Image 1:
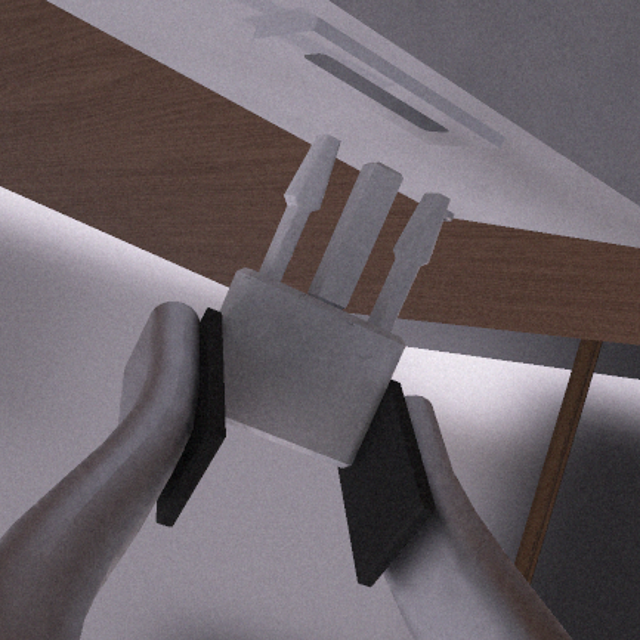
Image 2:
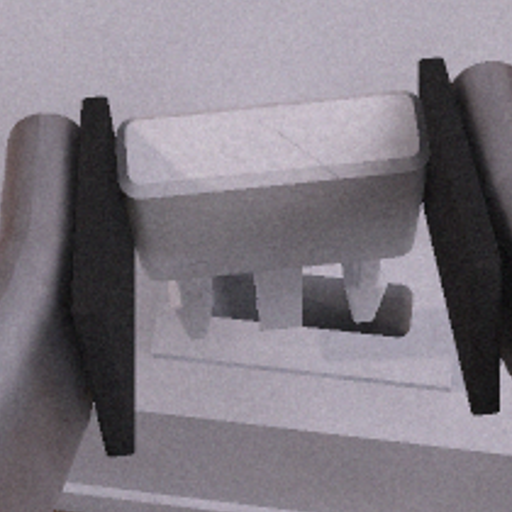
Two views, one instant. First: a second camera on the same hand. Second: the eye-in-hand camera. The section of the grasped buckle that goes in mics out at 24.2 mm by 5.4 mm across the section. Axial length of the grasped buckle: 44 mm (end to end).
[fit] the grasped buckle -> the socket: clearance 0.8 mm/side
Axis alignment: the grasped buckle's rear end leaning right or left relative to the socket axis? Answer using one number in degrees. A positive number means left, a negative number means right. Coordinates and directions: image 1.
+2.0
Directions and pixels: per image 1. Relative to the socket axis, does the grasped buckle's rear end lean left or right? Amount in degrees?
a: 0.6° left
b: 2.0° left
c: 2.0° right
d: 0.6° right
b
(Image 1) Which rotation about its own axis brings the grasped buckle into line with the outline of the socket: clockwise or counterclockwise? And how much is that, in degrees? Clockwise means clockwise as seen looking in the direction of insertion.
13.7° clockwise
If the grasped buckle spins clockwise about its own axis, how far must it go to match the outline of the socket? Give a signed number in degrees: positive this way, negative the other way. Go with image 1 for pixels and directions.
+13.7
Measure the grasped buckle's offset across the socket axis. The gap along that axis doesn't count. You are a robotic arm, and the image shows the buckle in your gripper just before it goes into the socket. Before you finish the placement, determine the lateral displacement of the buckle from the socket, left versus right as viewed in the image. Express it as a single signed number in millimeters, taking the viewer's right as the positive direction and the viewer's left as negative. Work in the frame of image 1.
+4.9 mm
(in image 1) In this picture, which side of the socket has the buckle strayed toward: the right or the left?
It has strayed toward the right.
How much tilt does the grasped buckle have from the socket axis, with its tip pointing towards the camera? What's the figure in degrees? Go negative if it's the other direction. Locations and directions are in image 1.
0.0
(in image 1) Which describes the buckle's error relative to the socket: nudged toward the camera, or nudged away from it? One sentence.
It's nudged toward the camera.
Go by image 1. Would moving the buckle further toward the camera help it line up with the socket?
No
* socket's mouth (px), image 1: (378, 95)
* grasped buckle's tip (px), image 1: (384, 168)
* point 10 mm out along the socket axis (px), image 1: (353, 158)
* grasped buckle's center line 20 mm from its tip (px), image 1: (329, 292)
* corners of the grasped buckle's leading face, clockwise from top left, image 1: (316, 136), (327, 133), (451, 199), (436, 199)
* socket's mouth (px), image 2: (308, 300)
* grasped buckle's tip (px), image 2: (278, 309)
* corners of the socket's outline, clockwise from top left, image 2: (210, 263), (414, 286), (409, 338), (201, 315)
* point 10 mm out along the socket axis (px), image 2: (306, 272)
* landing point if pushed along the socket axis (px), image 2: (282, 336)
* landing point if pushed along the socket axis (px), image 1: (410, 102)
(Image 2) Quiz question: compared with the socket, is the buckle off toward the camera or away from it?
Toward it
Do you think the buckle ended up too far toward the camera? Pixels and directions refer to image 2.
Yes
